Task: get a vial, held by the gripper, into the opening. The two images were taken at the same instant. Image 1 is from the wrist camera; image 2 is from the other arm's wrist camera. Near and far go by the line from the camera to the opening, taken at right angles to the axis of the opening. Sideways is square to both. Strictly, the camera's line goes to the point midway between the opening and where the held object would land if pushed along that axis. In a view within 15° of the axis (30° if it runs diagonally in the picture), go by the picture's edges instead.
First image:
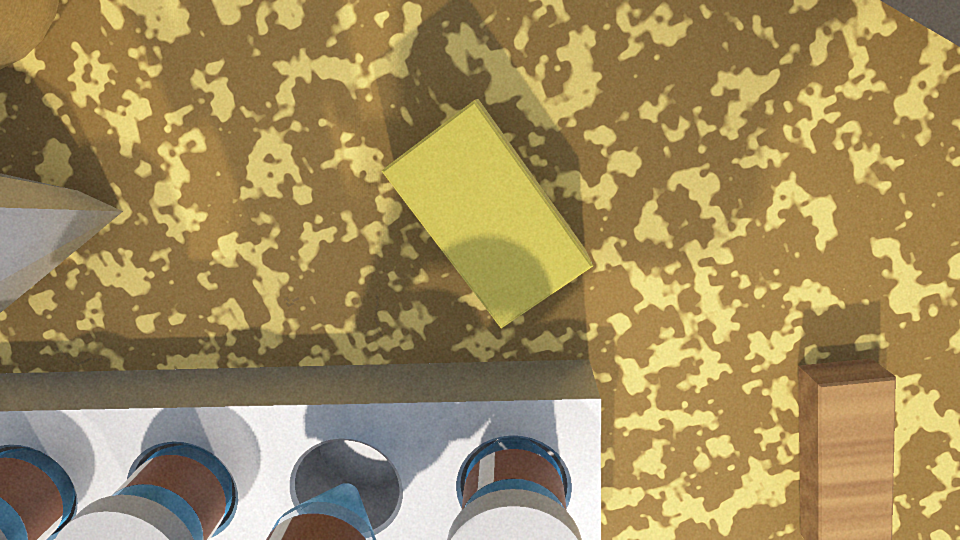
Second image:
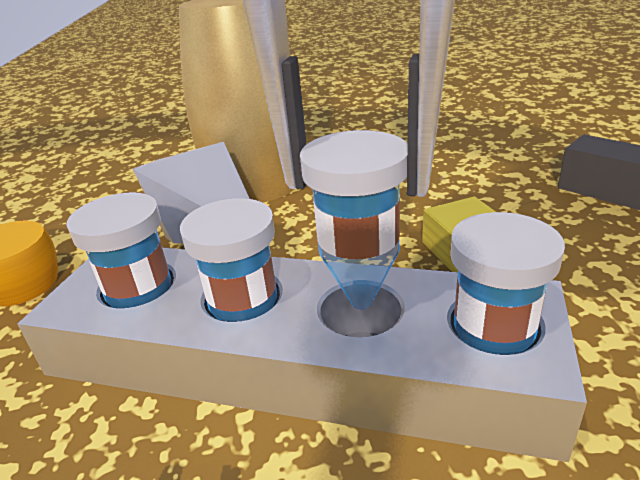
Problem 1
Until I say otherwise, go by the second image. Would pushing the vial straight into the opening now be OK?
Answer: Yes. It's lined up and straight, so slide it straight in.

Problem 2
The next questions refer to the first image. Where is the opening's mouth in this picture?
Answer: [346, 490]

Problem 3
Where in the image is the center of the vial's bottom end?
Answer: [346, 494]

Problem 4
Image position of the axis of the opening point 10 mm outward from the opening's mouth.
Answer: [335, 515]

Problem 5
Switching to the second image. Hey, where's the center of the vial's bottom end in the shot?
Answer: [361, 303]

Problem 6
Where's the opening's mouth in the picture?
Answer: [360, 306]

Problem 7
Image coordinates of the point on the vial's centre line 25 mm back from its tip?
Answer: [358, 235]

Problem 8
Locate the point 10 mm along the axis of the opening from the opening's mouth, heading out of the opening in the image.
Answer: [359, 281]

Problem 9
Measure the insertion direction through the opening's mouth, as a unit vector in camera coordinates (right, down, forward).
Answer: [0.08, 0.84, 0.54]

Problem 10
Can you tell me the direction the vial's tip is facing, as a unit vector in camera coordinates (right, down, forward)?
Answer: [0.08, 0.84, 0.54]

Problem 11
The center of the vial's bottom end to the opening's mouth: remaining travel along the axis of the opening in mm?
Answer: 1 mm

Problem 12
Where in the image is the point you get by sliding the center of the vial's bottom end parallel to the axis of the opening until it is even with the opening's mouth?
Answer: [361, 307]

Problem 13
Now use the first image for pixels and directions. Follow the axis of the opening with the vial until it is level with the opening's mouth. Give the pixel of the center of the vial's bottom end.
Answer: [348, 490]

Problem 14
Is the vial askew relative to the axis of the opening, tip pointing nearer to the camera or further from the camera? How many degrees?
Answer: 0 degrees
